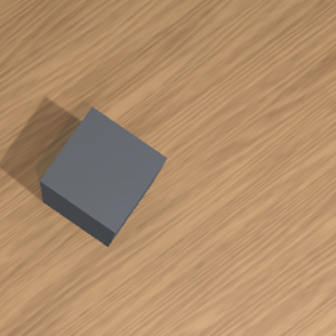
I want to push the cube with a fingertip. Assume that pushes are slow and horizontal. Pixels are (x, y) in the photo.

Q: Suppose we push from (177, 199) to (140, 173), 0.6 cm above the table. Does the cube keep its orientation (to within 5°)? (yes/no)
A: no
